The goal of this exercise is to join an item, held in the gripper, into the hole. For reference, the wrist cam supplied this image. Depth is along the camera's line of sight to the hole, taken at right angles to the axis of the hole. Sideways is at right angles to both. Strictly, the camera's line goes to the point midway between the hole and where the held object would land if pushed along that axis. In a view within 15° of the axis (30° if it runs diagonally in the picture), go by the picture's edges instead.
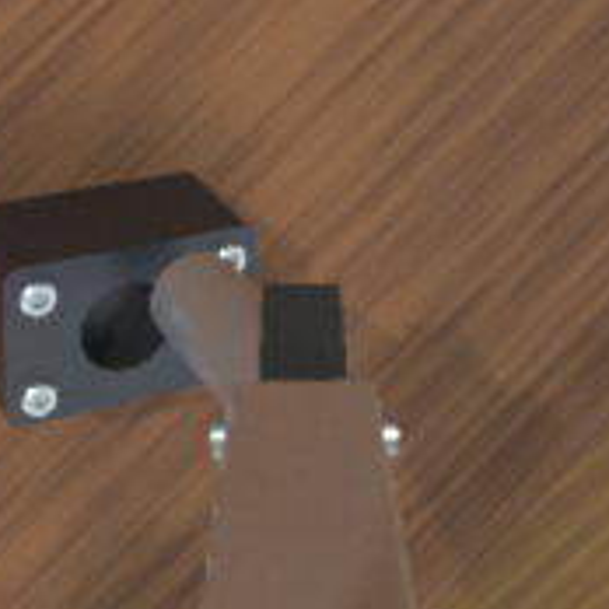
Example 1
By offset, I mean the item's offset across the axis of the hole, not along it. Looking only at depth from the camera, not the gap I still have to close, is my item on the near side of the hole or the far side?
It's on the near side.

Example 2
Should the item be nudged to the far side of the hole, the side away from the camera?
Yes

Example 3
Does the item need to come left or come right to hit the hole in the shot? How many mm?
Left, 11.8 mm
